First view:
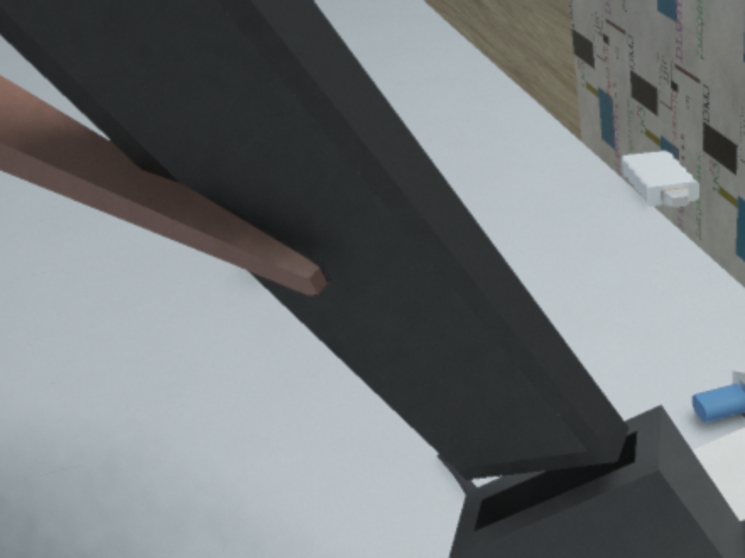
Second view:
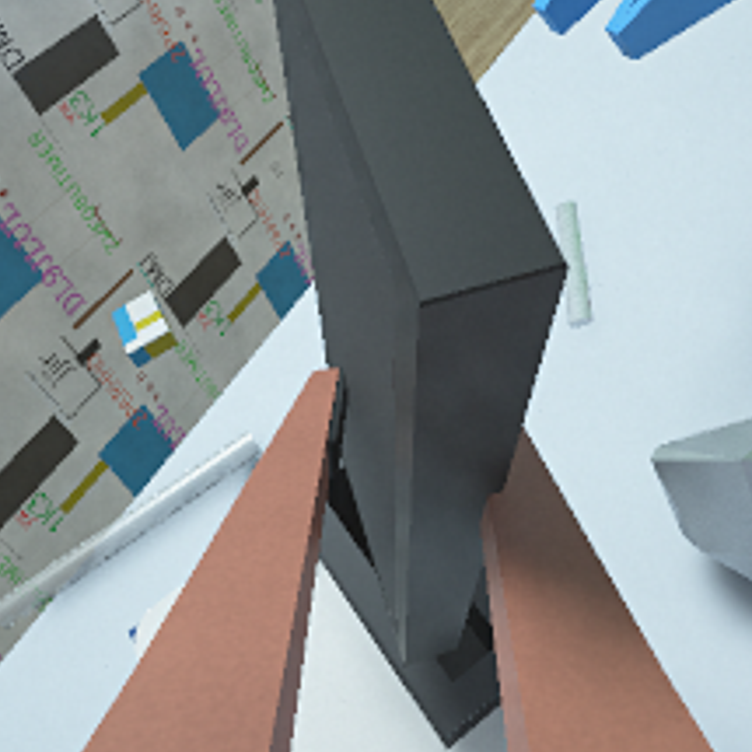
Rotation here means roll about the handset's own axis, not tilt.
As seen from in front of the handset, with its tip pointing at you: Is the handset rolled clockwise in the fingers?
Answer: yes
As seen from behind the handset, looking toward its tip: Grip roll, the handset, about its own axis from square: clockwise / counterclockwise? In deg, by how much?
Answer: counterclockwise, 18°
